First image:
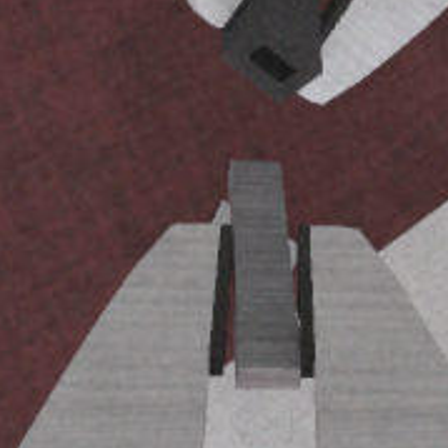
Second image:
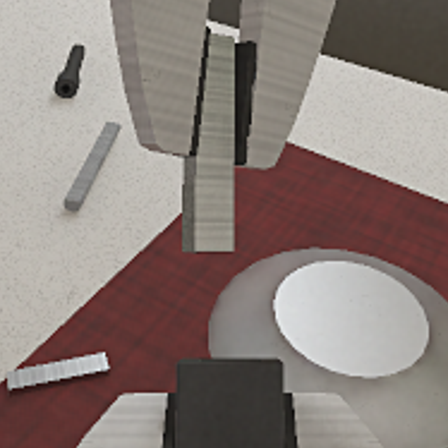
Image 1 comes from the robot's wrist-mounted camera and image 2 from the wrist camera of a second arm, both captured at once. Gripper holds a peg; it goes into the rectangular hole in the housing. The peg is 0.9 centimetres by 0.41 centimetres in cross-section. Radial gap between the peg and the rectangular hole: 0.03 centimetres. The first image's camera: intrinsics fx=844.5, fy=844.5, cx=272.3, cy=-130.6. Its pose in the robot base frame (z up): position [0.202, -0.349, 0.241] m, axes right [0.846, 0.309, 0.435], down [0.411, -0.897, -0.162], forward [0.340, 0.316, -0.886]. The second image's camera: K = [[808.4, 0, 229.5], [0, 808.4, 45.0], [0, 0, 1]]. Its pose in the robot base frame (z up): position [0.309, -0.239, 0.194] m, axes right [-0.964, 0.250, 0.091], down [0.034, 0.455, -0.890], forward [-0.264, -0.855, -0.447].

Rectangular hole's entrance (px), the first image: [272, 65]
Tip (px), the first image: [254, 168]
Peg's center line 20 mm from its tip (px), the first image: [260, 256]
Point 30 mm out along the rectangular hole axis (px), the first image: [270, 186]
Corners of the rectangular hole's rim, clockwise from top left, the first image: [247, 58], [263, 45], [297, 72], [280, 84]
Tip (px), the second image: [207, 252]
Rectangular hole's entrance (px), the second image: [229, 359]
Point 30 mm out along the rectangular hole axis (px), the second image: [229, 180]
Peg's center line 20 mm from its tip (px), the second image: [209, 144]
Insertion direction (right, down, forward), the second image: [0.00, 0.95, -0.32]
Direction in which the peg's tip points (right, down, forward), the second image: [-0.01, 0.98, -0.20]
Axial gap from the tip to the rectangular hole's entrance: 1.81 cm
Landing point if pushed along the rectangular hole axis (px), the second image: [207, 357]
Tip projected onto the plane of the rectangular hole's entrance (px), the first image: [257, 98]
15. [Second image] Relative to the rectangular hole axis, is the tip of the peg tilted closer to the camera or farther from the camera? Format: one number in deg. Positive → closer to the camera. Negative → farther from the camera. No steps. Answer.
-6.8
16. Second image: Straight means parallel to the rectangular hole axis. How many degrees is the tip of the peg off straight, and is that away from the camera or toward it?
6.8°, away from the camera
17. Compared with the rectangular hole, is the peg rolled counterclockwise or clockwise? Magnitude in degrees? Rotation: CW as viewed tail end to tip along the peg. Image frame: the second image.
38.9° counterclockwise
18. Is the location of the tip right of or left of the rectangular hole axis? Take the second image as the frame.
Left
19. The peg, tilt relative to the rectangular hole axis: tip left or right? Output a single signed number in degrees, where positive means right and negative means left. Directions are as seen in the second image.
-0.2
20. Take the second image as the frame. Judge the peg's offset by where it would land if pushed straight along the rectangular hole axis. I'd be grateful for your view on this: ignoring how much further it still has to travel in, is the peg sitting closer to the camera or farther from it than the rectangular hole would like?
farther
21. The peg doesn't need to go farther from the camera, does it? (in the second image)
No, it doesn't.
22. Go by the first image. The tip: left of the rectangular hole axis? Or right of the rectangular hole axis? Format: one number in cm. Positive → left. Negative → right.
0.29
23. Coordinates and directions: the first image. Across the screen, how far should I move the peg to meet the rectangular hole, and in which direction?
2.9 mm to the right
